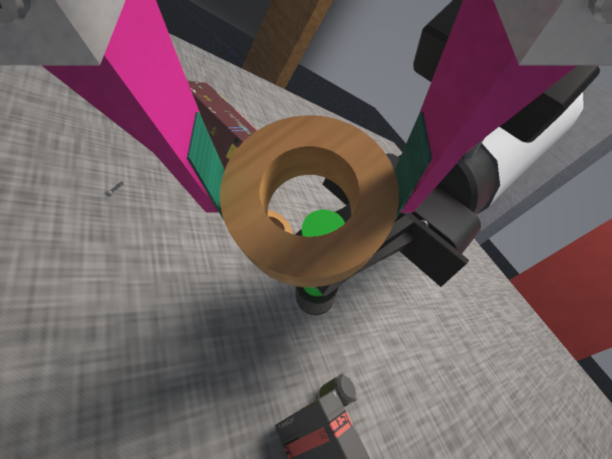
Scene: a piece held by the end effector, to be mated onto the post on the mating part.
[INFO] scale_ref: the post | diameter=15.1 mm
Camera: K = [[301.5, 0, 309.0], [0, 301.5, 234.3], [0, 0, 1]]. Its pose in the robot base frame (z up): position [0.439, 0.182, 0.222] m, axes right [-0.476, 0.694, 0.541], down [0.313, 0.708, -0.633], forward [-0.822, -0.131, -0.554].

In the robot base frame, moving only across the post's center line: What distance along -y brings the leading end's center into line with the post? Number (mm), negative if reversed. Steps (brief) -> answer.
Move right ≈ 5.0 mm, along [-0.43, 0.75, 0.50]
Move farther from the camera ≈ 2.4 mm, along [-0.69, -0.63, 0.35]
y: 5.0 × 0.75 + 2.4 × -0.63 = 2.2 mm
Answer: -2.2

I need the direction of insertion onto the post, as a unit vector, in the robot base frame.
[-0.58, 0.19, -0.79]

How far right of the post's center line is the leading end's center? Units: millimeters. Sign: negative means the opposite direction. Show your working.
Leading end at [309, 212], post at [324, 228]
Gap along the axis ≈ 13.6 mm
Pushed straight on, it lands at [308, 233]
Its miss has a component of 14.8 px left
Scale that way ≈ 2.95 px/mm
Offset = 14.8 / 2.95 = 5.0 mm
Answer: -5.0

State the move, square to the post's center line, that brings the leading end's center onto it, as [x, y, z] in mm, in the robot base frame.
[-3.8, 2.3, 3.3]

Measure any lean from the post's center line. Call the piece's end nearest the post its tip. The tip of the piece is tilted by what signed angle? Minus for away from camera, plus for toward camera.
-9°

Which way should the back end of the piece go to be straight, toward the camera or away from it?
Away from the camera, by 9°.

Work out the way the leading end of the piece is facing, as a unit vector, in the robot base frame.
[-0.69, 0.09, -0.72]

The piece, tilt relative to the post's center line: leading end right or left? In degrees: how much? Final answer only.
0°

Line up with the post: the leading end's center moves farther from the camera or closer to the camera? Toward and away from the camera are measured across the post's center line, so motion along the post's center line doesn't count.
farther

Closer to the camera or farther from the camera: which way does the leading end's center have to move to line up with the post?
farther
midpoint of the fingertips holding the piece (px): [309, 200]
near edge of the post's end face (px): [322, 248]
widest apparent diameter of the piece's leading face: 150 px
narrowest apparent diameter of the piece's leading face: 139 px
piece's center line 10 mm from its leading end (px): [309, 197]
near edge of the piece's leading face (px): [302, 287]
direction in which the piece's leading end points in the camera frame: [0.00, 0.31, 0.95]
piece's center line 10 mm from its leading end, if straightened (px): [310, 192]
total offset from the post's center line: 5.6 mm
